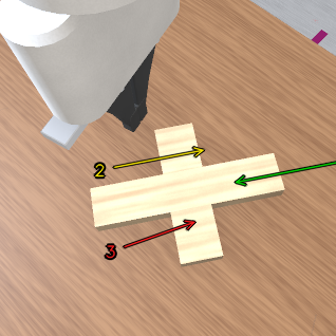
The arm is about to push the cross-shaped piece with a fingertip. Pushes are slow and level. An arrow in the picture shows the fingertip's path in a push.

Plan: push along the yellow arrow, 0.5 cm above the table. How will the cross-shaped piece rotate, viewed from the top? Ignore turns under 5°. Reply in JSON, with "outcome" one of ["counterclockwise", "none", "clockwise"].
{"outcome": "clockwise"}
